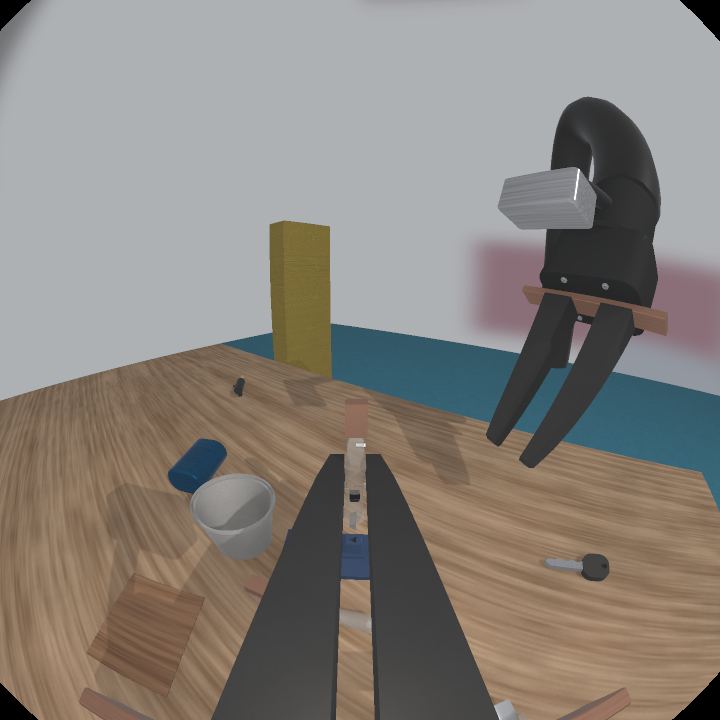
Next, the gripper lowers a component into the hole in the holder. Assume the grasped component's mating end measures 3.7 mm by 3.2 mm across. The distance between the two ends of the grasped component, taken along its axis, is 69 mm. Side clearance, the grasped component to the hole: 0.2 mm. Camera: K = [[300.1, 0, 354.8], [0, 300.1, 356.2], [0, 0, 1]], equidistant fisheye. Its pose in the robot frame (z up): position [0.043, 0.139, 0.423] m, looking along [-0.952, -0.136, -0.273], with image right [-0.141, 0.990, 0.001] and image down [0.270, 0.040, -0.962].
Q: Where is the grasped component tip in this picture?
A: (353, 527)
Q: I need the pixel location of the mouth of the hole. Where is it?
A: (353, 539)
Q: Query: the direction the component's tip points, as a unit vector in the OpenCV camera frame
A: [-0.02, 0.97, 0.24]
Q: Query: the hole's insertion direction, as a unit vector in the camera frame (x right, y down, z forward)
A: [0.00, 0.96, 0.27]
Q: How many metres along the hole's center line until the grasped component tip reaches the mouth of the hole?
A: 0.0100 m
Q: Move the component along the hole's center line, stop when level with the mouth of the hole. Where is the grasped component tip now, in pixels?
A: (353, 540)
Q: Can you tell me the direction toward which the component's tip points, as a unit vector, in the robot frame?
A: [0.04, -0.01, -1.00]
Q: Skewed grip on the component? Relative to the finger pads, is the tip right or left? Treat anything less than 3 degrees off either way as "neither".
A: neither
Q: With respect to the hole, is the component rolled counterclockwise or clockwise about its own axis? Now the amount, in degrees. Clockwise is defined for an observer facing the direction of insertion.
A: Hard to tell from this view: somewhere between 26 degrees clockwise and 18 degrees counterclockwise. I'd look again from closer, or from another side.
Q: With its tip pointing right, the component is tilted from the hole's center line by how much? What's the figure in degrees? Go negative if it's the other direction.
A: -1
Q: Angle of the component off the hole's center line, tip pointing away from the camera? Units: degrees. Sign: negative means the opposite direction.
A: -2
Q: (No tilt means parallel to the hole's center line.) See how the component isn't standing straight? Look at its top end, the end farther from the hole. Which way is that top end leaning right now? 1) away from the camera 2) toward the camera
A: 1
